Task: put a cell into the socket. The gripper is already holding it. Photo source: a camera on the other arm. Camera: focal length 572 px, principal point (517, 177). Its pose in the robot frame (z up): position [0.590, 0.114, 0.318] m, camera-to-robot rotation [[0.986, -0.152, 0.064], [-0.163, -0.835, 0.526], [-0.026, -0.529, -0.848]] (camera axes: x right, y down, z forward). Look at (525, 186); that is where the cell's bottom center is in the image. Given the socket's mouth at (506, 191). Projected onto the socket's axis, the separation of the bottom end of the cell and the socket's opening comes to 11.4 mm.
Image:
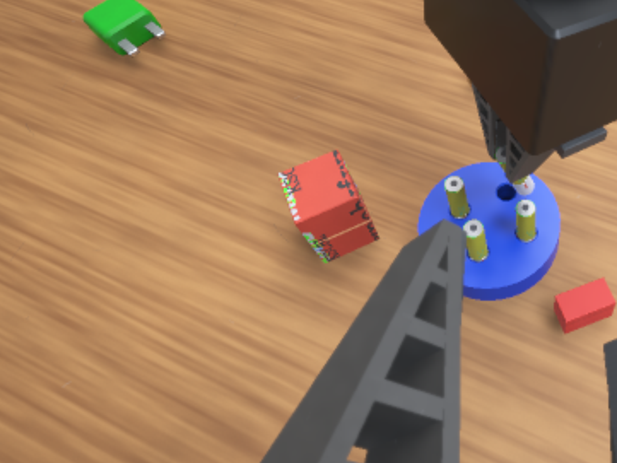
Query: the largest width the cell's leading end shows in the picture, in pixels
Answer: 18 px
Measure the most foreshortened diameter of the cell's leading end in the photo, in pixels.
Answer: 16 px
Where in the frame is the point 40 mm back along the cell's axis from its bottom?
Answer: (507, 157)
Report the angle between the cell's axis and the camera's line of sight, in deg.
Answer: 26 degrees
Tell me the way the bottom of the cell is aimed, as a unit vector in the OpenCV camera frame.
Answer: [0.24, 0.38, 0.89]
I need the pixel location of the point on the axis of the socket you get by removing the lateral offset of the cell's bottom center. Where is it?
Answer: (505, 181)
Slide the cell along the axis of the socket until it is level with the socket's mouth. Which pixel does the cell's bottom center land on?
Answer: (525, 197)
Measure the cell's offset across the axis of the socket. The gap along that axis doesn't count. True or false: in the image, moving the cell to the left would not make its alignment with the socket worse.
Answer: True
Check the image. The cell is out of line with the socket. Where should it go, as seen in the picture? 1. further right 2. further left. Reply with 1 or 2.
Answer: 2
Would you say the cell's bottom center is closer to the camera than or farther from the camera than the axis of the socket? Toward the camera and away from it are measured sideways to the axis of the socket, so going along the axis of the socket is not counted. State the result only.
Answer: Closer
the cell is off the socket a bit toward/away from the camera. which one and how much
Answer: toward, 4 mm
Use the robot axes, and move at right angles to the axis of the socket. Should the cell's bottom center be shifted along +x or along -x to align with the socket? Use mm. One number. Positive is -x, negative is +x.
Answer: +10
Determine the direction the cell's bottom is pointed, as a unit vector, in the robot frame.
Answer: [0.24, 0.11, -0.97]
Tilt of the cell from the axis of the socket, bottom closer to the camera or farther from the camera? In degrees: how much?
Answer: Farther, 8 degrees
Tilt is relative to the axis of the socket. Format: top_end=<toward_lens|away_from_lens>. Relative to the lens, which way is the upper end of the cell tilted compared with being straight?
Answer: top_end=toward_lens
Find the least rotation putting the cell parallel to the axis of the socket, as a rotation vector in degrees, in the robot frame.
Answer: [-7, 14, 0]
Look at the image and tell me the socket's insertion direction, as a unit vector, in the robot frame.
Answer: [0.00, 0.00, -1.00]
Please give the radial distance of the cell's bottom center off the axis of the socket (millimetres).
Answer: 12 mm
